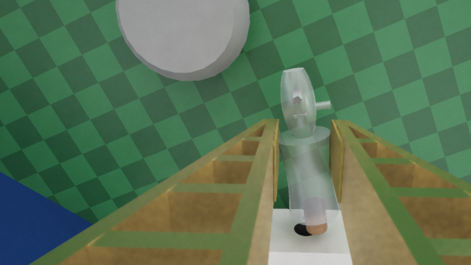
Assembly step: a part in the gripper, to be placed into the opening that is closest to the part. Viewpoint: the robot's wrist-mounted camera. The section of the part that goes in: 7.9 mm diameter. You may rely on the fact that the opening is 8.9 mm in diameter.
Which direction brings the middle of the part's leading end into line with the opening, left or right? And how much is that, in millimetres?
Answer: Left, 4.4 mm
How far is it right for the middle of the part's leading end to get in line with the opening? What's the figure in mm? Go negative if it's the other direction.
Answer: -4.4
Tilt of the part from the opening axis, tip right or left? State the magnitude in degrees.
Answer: Right, 9 degrees
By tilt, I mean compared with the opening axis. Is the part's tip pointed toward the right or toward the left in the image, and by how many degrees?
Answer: Toward the right, 9°
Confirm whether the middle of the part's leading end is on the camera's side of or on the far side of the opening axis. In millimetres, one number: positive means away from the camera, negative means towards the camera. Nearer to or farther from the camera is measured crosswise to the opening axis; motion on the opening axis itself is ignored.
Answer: -4.1
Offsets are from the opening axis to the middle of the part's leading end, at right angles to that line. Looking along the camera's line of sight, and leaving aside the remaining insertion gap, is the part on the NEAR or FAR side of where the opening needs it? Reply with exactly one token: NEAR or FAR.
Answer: NEAR
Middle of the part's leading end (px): (317, 228)
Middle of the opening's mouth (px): (305, 229)
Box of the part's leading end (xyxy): [306, 222, 327, 235]
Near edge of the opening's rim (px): (304, 236)
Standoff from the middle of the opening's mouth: 3.5 mm
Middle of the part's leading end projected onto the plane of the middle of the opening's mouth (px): (316, 236)
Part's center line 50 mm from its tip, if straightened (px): (323, 96)
